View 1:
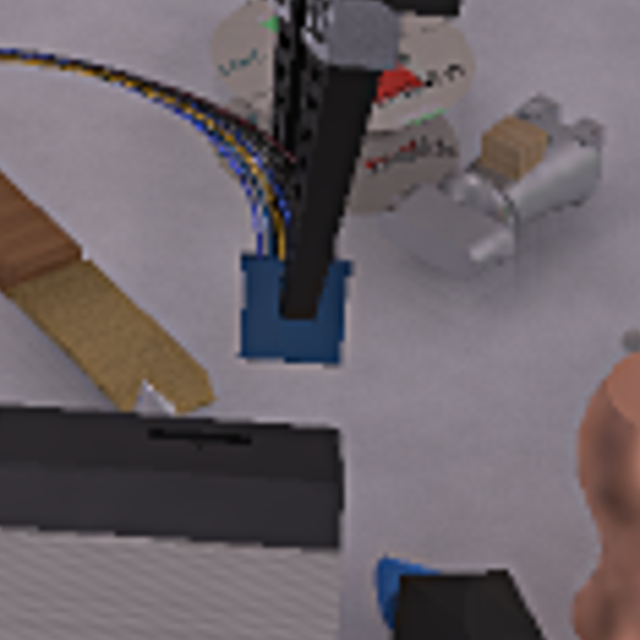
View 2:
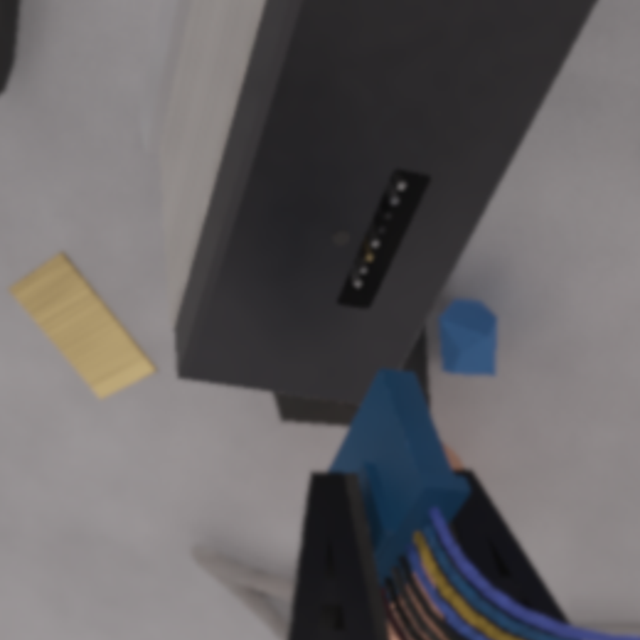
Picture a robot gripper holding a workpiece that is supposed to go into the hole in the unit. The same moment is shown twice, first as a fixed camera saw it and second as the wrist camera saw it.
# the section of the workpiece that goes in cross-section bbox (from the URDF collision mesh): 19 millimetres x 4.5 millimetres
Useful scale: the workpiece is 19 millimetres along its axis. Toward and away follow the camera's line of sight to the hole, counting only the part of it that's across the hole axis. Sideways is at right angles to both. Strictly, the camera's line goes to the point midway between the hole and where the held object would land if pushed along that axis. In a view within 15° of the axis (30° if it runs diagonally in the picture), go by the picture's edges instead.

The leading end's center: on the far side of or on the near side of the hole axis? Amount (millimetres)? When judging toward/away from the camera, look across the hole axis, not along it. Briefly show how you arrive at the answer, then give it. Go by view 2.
View 2: leading end at (366, 427), hole at (381, 243)
View 1: leading end at (290, 359), hole at (200, 436)
Let g be the gap along the axis, d the offset away from view 2's camera, and s the offset to the right in view 2
s ≈ -8.2 mm
In view 2 it looks 19.9 mm out along the axis: 0.58 g + 0.81 d + 0.05 s = 19.9
In view 1 it looks 15.4 mm out along the axis: 0.93 g + 0.2 d + 0.29 s = 15.4
Solving: g = 16.2 mm, d = 13.5 mm
=> far side, 13.5 mm
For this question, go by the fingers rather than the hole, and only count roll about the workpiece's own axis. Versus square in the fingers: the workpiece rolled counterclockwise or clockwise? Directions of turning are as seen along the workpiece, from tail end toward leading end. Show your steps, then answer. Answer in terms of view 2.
Across its leading end, its midline runs from (349, 424) to (383, 429)
Square in the fingers, that would run from (348, 427) to (384, 426)
So it's rolled about 13° clockwise
=> clockwise
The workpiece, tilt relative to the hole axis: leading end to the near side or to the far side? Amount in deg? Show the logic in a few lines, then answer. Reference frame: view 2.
Leading end at (366, 427)
10 mm back along its center line: (385, 487)
If it were straight, that would be at (383, 487)
The difference has a component of 0.9 px to the far side
At about 5.62 px/mm, that's 0.9 / 5.62 = 0.2 mm
Its tail end leans asin(0.2 / 10) = 1° that way, so its leading end points to the near side
=> near side, 1°
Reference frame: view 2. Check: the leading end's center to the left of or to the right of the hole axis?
left
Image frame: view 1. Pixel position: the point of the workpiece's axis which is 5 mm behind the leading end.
(291, 333)
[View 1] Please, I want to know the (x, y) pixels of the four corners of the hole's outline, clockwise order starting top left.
(149, 428), (252, 436), (251, 445), (148, 437)
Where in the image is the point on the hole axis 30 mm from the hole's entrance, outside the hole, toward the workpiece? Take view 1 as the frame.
(209, 283)
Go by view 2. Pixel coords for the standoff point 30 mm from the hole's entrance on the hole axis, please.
(442, 410)
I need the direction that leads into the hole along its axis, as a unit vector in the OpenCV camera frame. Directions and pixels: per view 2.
[-0.02, -0.72, 0.69]
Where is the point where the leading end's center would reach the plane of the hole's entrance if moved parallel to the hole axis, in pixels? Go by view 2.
(343, 344)
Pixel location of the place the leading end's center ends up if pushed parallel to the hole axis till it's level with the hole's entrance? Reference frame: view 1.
(284, 440)
